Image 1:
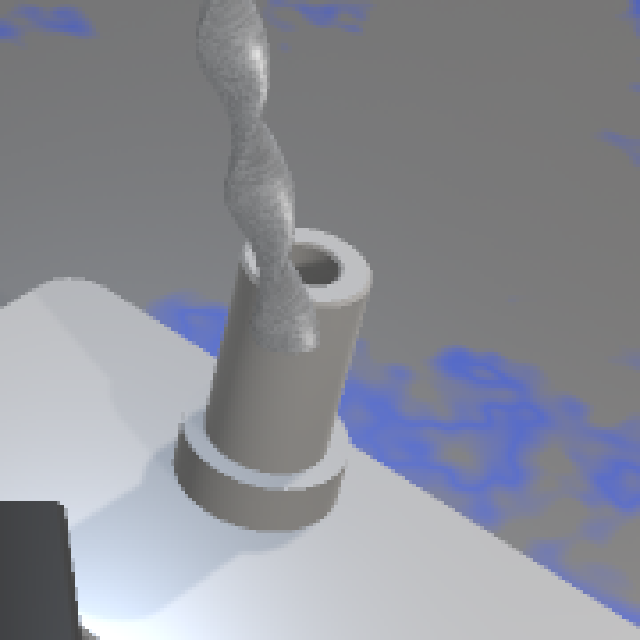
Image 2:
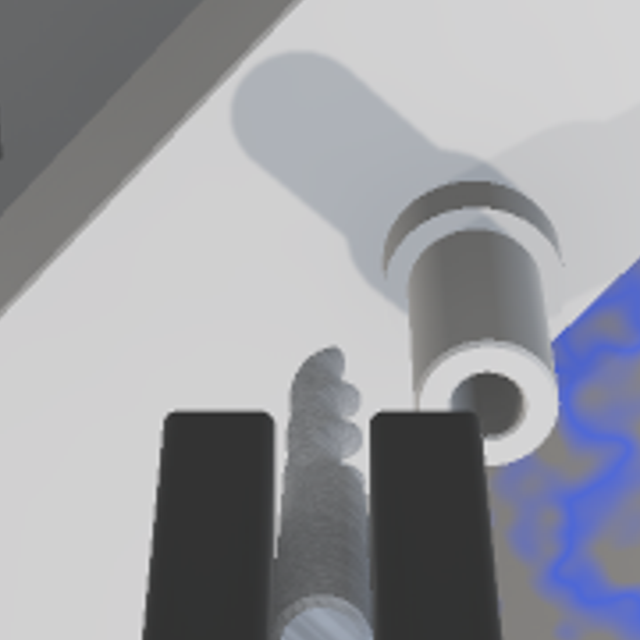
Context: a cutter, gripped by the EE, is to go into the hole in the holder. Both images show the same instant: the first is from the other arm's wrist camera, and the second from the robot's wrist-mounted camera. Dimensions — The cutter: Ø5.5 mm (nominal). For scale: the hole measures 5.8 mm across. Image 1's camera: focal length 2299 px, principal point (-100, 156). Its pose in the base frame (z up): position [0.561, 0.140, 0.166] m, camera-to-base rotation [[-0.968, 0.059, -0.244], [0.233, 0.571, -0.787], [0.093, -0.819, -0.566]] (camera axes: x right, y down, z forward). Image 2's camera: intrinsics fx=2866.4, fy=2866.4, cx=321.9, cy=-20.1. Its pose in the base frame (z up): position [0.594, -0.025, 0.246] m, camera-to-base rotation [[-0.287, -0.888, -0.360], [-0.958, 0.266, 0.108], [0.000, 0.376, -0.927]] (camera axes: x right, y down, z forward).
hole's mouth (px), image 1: (307, 263)
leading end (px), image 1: (287, 343)
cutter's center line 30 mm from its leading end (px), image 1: (229, 36)
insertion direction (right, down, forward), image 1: [-0.09, 0.82, 0.57]
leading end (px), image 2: (325, 379)
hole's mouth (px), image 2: (486, 406)
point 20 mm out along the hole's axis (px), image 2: (501, 548)
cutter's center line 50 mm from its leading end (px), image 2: (323, 538)
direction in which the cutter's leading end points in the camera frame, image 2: [0.00, -0.05, 1.00]
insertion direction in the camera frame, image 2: [0.00, -0.38, 0.93]
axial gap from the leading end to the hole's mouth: 1.0 mm
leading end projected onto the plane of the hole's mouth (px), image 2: (325, 373)
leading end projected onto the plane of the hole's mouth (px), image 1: (285, 352)

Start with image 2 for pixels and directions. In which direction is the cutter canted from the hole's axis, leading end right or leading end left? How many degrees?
left, 1°

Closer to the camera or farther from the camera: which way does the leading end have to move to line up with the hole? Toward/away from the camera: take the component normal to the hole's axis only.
farther

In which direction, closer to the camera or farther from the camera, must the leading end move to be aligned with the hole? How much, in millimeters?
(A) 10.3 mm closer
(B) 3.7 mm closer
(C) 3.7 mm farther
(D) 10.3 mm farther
C

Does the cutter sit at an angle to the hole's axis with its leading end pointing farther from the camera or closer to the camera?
farther

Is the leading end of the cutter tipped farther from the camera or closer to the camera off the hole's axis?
farther

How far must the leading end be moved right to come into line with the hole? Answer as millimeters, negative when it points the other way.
12.5

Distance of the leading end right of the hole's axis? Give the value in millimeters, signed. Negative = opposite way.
-12.5
